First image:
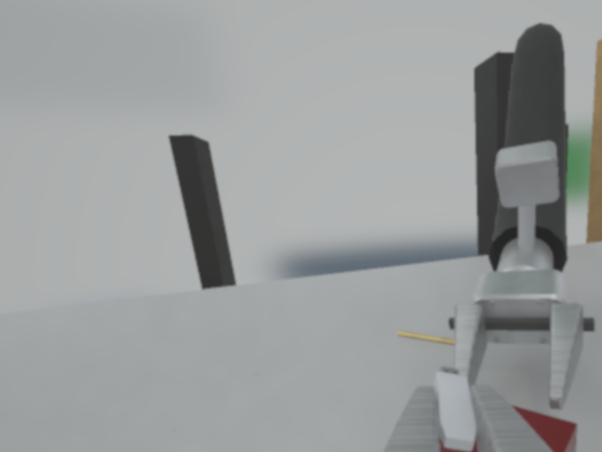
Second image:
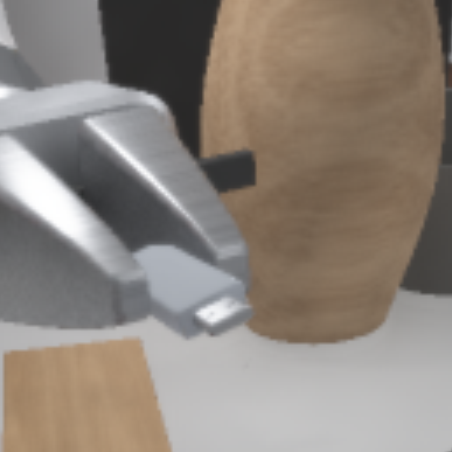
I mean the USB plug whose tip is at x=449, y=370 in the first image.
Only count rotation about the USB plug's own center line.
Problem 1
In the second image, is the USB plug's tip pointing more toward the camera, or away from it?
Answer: toward
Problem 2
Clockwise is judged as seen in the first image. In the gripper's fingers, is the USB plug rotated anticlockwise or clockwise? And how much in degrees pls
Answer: clockwise, 14 degrees
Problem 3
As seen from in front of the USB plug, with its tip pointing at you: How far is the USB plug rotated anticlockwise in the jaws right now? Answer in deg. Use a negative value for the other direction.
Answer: +14
